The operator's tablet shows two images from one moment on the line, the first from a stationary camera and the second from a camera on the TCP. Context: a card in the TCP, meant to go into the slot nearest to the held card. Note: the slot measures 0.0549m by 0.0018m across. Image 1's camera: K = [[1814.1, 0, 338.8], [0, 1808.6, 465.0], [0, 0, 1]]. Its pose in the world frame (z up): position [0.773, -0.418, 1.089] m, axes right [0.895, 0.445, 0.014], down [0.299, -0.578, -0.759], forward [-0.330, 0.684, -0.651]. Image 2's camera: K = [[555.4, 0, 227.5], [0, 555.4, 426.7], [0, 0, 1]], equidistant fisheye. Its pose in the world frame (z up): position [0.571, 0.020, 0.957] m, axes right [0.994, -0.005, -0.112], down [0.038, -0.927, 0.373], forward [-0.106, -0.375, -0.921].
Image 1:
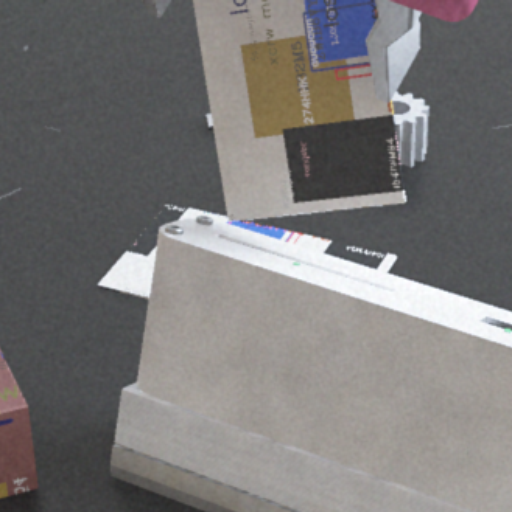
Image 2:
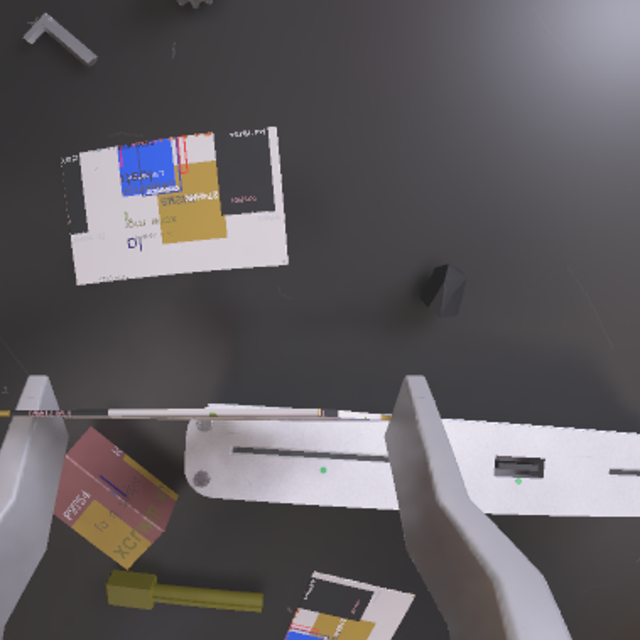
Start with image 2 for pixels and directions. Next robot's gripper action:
Swing the card's tail end 20.6° right, pivoting on its tip. Roll it 3.5° clockwise, as seen from its tail end. Move the card 3.3 mm right and 10.9 mm down in the image. Then guide it straight in.
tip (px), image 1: (315, 212)
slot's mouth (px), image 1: (303, 262)
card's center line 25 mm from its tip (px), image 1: (301, 122)
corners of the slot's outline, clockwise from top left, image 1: (218, 236), (221, 235), (392, 289), (389, 290)
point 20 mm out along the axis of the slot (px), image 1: (315, 192)
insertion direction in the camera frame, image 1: [-0.17, 0.91, 0.38]
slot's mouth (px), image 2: (324, 455)
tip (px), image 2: (315, 419)
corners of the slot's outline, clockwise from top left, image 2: (234, 446), (412, 458), (411, 464), (234, 452)
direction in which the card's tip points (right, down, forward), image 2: [0.44, 0.00, 0.90]
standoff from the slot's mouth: 11.5 mm
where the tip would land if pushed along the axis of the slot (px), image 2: (313, 418)
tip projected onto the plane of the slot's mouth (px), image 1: (308, 251)
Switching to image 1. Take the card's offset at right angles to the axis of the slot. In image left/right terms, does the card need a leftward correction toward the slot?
Yes
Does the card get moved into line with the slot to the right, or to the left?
left
